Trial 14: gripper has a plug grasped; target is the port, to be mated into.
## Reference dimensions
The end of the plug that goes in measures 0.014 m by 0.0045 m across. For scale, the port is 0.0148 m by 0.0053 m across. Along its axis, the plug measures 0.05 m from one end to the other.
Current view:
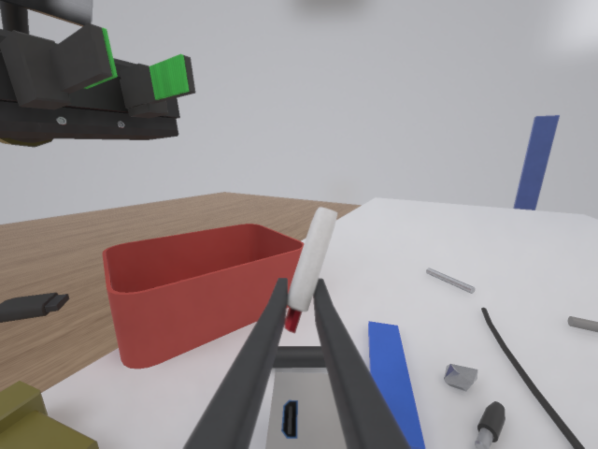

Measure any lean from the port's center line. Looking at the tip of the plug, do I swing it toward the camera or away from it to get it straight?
Away
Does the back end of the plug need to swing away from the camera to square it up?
No
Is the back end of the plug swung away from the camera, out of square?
Yes
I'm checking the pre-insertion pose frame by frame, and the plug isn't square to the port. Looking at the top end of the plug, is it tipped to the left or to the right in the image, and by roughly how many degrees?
To the right, about 18°
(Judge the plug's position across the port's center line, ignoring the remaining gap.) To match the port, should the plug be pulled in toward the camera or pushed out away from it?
Pulled in
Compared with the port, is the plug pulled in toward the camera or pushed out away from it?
Pushed out
